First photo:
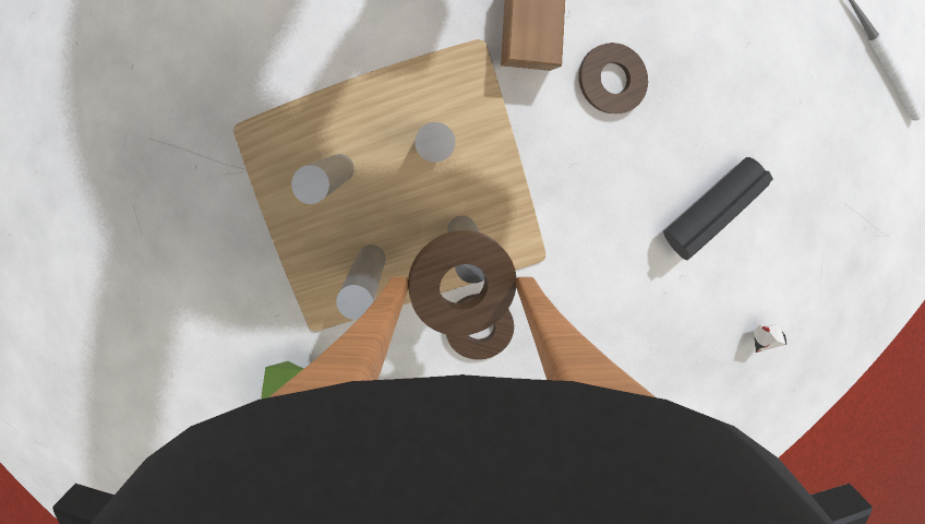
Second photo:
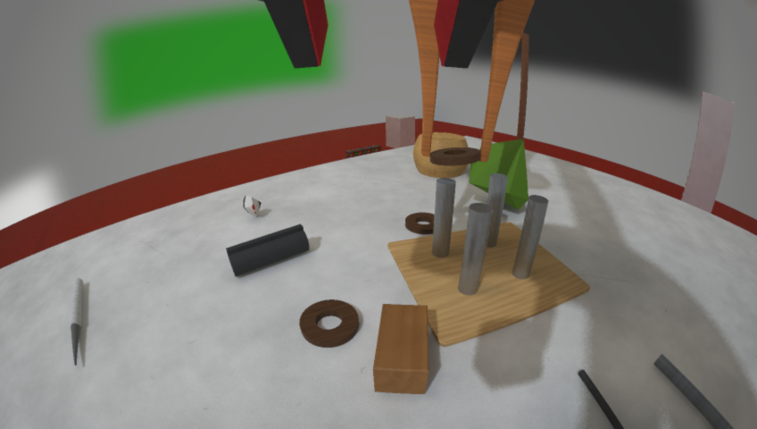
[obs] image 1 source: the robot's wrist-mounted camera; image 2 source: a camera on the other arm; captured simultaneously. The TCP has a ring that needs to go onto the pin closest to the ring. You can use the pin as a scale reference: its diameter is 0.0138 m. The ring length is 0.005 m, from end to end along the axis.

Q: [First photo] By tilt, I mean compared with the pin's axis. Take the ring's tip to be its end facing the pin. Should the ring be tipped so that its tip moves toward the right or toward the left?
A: Its tip should move toward the right.
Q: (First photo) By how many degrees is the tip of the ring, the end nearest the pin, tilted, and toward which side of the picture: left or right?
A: 6° to the left
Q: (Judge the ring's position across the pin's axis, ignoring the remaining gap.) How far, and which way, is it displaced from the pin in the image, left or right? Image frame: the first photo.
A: 5.7 mm left
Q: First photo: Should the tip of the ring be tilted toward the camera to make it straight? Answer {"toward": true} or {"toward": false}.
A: {"toward": false}
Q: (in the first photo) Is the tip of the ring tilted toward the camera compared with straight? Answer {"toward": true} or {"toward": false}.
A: {"toward": true}
